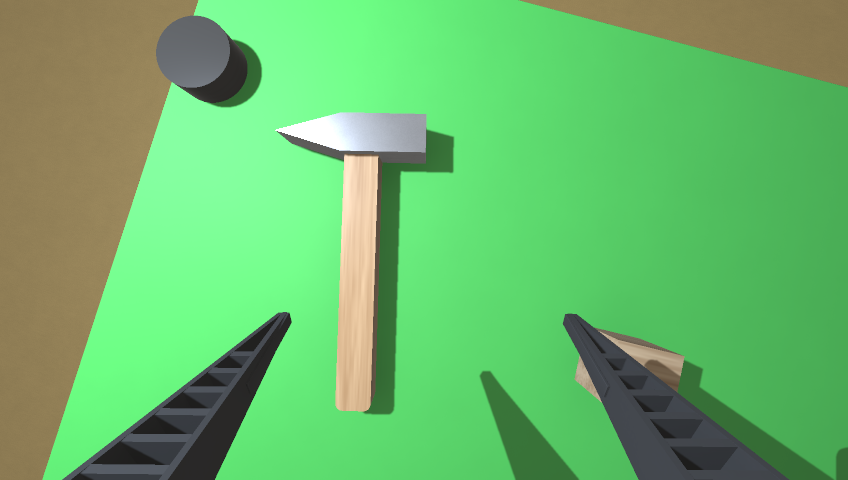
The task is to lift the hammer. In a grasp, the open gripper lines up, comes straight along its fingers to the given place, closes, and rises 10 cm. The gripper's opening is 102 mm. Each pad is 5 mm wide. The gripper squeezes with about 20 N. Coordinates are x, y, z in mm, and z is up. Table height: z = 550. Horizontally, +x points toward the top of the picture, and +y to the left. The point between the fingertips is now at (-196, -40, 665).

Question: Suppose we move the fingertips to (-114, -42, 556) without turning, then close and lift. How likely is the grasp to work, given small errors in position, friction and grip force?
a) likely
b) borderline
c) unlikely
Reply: c
